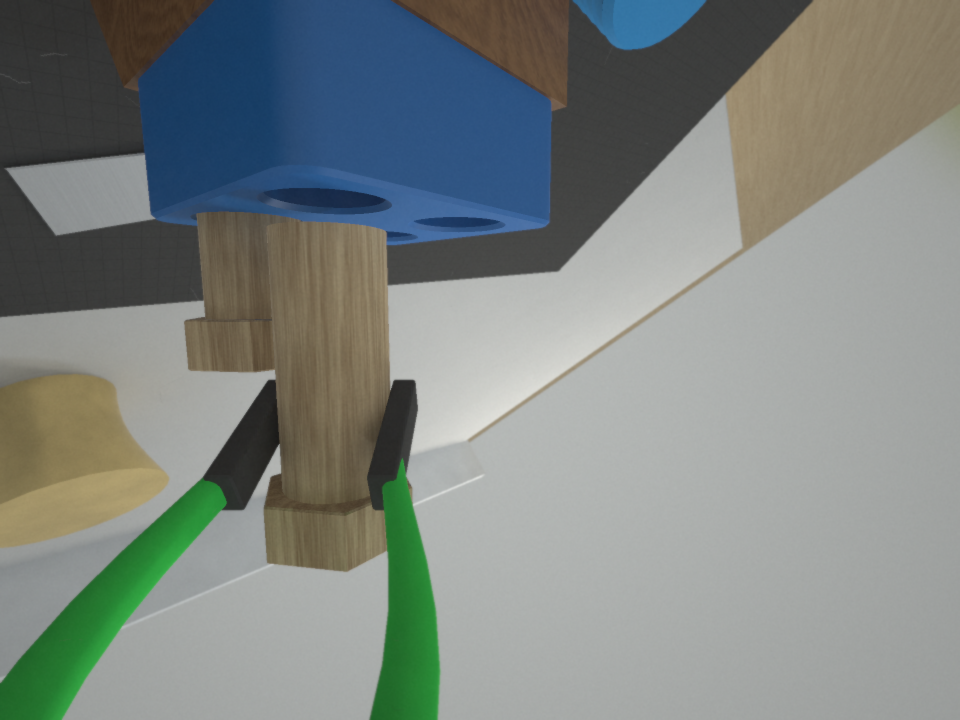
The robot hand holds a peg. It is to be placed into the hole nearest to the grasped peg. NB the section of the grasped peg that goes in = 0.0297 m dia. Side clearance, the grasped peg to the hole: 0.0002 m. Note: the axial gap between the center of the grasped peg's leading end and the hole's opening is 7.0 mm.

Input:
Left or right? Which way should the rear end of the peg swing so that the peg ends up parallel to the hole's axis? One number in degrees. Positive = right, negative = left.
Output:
0
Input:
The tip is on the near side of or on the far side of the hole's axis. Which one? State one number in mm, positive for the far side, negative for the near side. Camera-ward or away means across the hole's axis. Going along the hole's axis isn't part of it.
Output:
0.2
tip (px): [328, 230]
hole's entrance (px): [327, 202]
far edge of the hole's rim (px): [327, 213]
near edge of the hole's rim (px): [326, 190]
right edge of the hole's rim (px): [385, 206]
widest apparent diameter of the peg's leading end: 120 px
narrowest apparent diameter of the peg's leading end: 16 px
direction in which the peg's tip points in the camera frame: [0.00, -0.99, -0.13]
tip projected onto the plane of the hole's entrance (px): [327, 203]
